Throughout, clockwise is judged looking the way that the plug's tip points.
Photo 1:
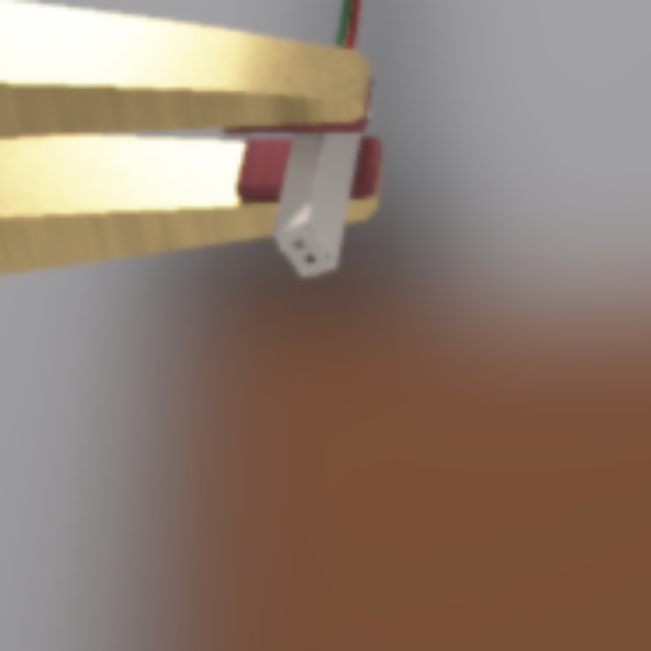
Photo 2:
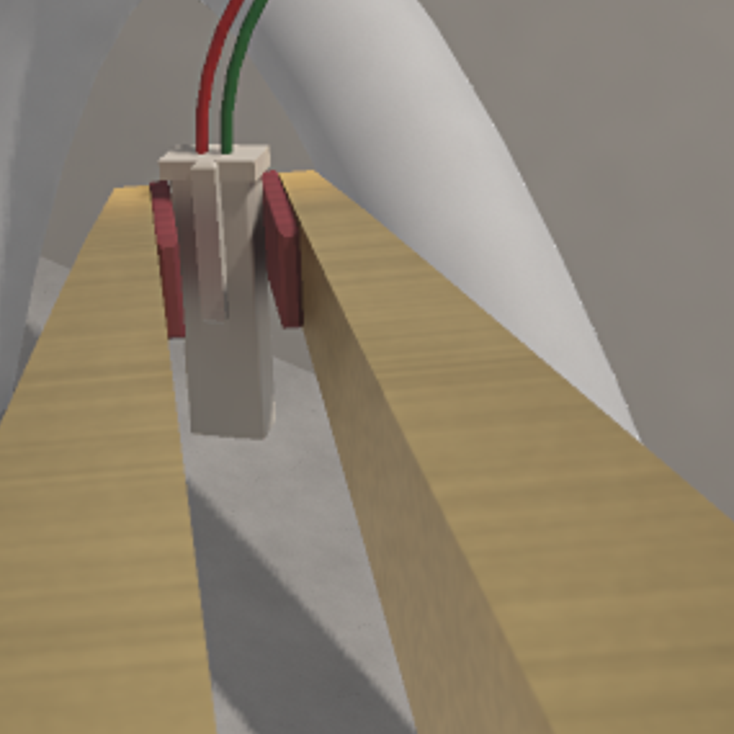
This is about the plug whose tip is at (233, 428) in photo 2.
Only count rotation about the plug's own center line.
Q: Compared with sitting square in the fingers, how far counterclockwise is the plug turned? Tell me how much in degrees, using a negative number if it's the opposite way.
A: -21.1

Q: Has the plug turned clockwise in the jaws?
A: Yes

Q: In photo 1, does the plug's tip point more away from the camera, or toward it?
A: Toward
